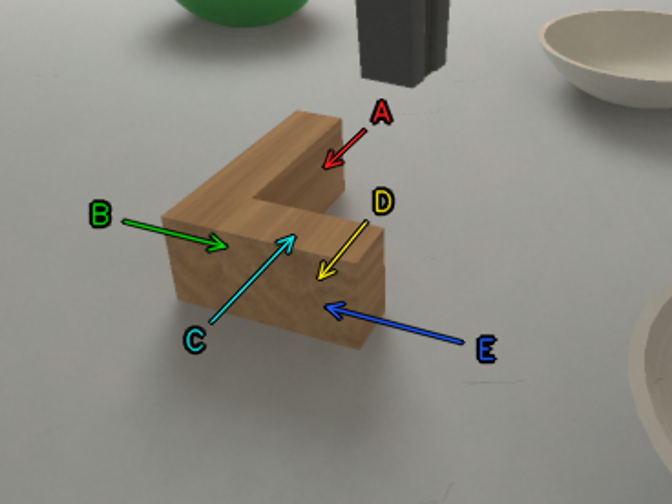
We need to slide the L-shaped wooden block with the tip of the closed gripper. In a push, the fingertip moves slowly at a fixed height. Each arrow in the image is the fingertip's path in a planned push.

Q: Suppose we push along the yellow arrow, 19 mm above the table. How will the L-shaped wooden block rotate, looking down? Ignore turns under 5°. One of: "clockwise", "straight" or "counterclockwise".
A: clockwise
